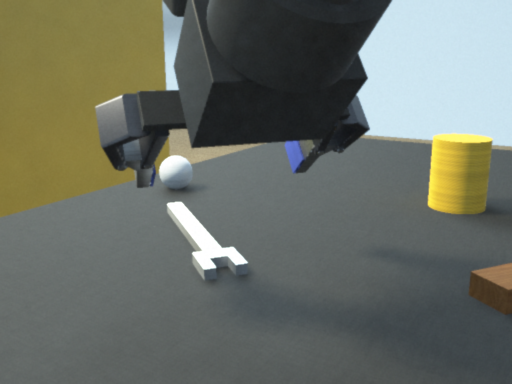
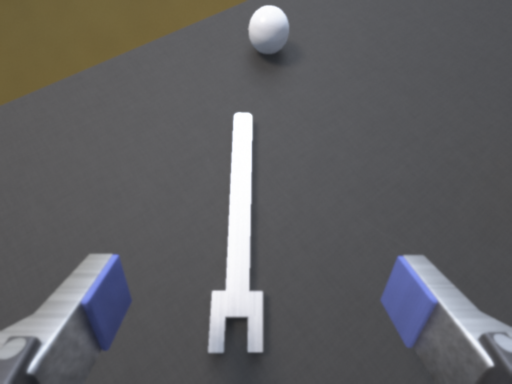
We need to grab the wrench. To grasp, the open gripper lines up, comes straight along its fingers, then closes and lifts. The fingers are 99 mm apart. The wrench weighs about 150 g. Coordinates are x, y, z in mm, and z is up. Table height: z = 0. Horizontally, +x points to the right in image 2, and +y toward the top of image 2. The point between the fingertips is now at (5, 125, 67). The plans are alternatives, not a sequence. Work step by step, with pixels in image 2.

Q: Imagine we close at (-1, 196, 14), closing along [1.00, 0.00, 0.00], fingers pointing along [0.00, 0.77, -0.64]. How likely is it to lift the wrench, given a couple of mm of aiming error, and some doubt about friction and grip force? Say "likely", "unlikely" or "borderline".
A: Open fingertips: (171, 171) and (317, 174)
Their height above the table: 14 mm
Way in: clear.
The fingers overlap it by 4 mm from their tips.
Width at the pads: 13 mm
Once gripped, the pads press on it head-on.
Weight: about 150 g
Center of mass: (239, 223)
The pads can hold that.
Answer: likely

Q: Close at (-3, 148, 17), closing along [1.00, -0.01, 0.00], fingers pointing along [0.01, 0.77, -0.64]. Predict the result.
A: Open fingertips: (156, 240) and (322, 244)
Their height above the table: 17 mm
Way in: clear.
The fingers overlap it by 1 mm from their tips.
They meet a corner or a slope.
That's too steep for friction to hold.
Answer: It slips out as the fingers close.

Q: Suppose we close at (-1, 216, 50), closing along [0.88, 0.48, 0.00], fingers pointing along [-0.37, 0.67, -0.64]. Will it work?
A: Open fingertips: (164, 147) and (316, 84)
Their height above the table: 50 mm
Way in: clear.
Between the pads: nothing. They close 43 mm to the side of it.
Answer: No

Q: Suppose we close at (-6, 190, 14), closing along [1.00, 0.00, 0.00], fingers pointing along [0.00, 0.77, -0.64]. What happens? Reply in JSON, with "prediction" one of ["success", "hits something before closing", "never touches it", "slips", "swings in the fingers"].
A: Open fingertips: (163, 179) and (310, 181)
Their height above the table: 14 mm
Way in: clear.
The fingers overlap it by 5 mm from their tips.
Width at the pads: 13 mm
Once gripped, the pads press on it head-on.
Weight: about 150 g
Center of mass: (239, 223)
The pads can hold that.
Answer: {"prediction": "success"}

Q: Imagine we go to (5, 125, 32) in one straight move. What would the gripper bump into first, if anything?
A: Path of the gripper's tip: (260, 278) to (255, 282)
Height above the table: 67 mm to 32 mm
Nothing is in the way.
Answer: Nothing

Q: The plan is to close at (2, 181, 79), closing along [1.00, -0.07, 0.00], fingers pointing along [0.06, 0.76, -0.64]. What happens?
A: Open fingertips: (134, 126) and (370, 147)
Their height above the table: 79 mm
Way in: clear.
Between the pads: nothing. They close 80 mm to the side of it.
Answer: The fingers miss it, and close on air.
